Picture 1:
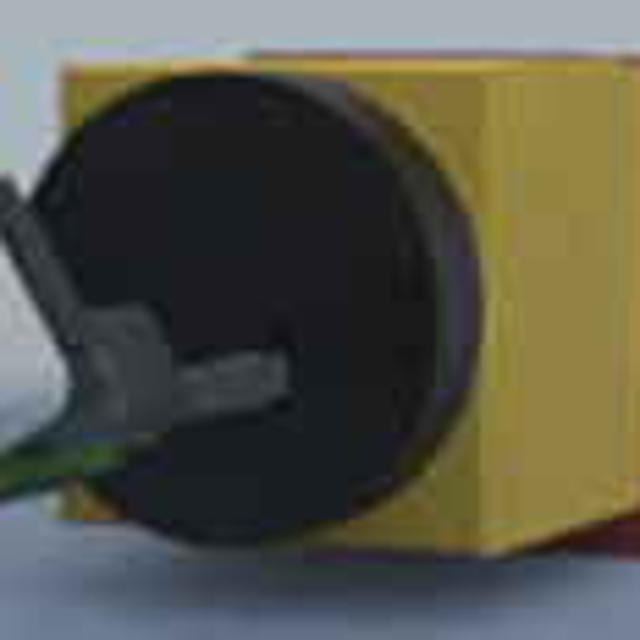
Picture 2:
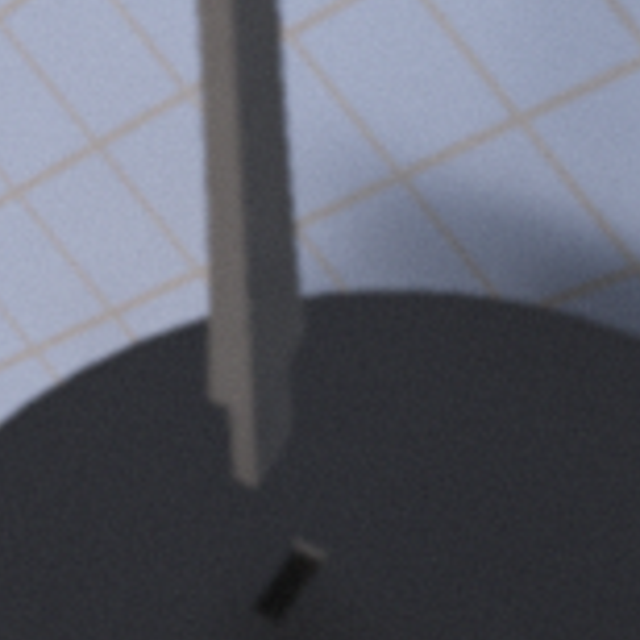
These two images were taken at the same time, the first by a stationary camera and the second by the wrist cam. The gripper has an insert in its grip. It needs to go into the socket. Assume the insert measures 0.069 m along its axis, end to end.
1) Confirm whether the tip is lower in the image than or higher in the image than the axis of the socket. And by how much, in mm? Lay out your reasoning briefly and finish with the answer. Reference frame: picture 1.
Tip at (282, 375), socket at (282, 351)
Gap along the axis ≈ 6.1 mm
Pushed straight in, it lands at (302, 371)
Its miss has a component of 24.0 px toward the bottom of the picture
Scale that way ≈ 7.39 px/mm
Offset = 24.0 / 7.39 = 3.2 mm
So: 3.2 mm lower
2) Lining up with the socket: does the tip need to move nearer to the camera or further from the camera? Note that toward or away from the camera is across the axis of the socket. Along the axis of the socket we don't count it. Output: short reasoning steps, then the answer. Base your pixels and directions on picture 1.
Picture 1: tip at (282, 375), socket at (282, 351)
Picture 2: tip at (263, 456), socket at (286, 580)
Let g be the gap along the axis, d the offset away from picture 1's camera, and s the offset downward in picture 1
s ≈ 3.2 mm
In picture 1 it looks 0.5 mm out along the axis: 0.44 g + 0.9 d - 0.01 s = 0.5
In picture 2 it looks 6.8 mm out along the axis: 0.62 g - 0.29 d + 0.73 s = 6.8
Solving: g = 6.1 mm, d = -2.4 mm
So: further
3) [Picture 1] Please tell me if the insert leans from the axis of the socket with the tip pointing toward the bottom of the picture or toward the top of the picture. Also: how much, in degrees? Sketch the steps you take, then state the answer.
Tip at (282, 375)
20 mm back along its center line: (214, 388)
If it were straight, that would be at (214, 388)
The difference has a component of 0.0 px toward the top of the picture
At about 7.77 px/mm, that's 0.0 / 7.77 = 0.0 mm
Its rear end leans asin(0.0 / 20) = 0° that way
So: 0 degrees
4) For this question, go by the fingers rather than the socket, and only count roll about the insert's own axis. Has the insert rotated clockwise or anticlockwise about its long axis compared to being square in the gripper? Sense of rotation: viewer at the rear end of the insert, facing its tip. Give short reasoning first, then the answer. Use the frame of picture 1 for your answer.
Across its tip, its midline runs from (281, 358) to (283, 392)
Square in the fingers, that would run from (274, 360) to (290, 390)
So it's rolled about 27° clockwise
So: clockwise
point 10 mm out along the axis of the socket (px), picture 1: (249, 356)
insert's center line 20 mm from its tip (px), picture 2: (249, 200)
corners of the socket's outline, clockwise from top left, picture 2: (295, 543), (322, 556), (278, 619), (250, 605)
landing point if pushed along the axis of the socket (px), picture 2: (267, 527)
